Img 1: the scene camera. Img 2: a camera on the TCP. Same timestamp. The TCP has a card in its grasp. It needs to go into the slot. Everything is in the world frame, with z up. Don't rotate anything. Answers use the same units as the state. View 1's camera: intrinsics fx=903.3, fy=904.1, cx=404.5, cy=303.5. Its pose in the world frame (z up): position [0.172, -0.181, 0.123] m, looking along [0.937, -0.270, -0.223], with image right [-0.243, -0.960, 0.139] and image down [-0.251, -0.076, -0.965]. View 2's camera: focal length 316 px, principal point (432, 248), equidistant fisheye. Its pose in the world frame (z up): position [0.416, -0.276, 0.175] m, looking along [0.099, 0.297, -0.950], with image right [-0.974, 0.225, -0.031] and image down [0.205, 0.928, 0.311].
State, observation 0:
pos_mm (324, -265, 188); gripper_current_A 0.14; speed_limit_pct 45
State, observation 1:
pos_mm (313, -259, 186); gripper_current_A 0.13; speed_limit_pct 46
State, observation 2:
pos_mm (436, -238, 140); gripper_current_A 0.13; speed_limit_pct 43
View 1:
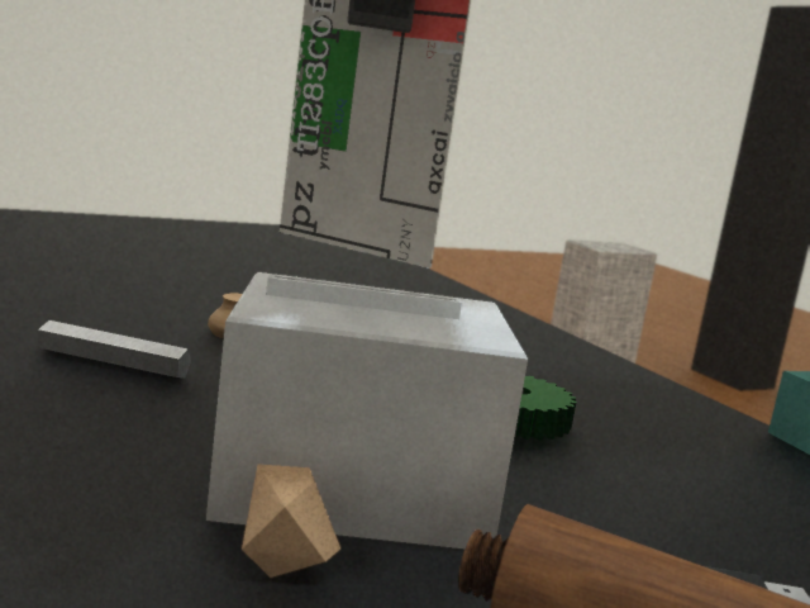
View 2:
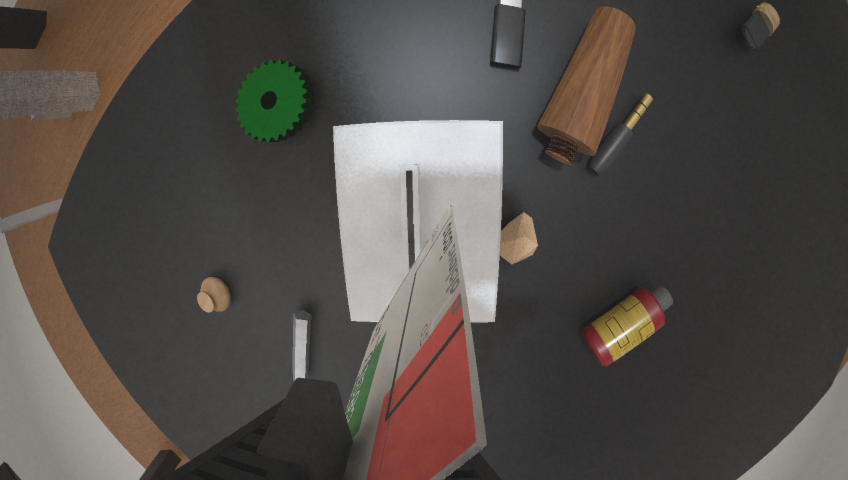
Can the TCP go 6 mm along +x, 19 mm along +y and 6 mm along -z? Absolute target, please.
(442, -219, 134)
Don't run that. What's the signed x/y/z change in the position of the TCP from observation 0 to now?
(112, 27, -48)
